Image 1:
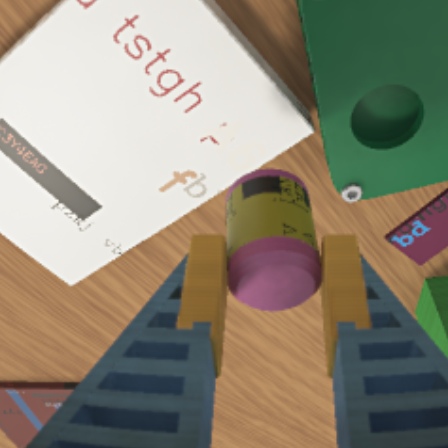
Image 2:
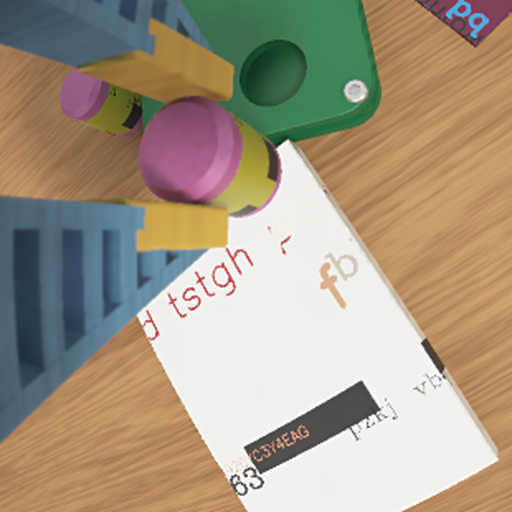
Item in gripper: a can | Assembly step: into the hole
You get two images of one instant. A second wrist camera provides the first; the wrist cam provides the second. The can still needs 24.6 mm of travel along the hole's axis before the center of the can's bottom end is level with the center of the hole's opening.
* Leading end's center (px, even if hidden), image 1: [267, 194]
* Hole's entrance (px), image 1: [387, 118]
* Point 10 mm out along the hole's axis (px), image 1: [396, 136]
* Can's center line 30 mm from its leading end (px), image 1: [276, 287]
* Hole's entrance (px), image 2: [272, 72]
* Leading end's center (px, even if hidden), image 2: [243, 175]
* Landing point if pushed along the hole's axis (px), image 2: [283, 192]
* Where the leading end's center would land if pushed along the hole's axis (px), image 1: [260, 141]
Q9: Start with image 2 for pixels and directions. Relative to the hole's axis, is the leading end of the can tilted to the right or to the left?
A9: Left
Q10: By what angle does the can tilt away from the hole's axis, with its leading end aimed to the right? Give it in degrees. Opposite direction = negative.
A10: -3
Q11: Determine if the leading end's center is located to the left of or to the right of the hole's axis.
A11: Right
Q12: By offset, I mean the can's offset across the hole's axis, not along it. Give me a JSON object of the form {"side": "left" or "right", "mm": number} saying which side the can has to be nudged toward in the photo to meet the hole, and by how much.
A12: {"side": "left", "mm": 4}
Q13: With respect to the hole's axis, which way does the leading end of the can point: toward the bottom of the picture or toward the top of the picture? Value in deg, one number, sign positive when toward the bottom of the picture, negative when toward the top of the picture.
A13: -1
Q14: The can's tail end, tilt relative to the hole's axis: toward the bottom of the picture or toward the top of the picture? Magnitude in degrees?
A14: Down, 1°
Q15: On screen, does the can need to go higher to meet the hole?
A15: Yes
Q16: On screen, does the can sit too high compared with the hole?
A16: No
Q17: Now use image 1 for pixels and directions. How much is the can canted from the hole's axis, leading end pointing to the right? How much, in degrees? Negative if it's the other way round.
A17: 2
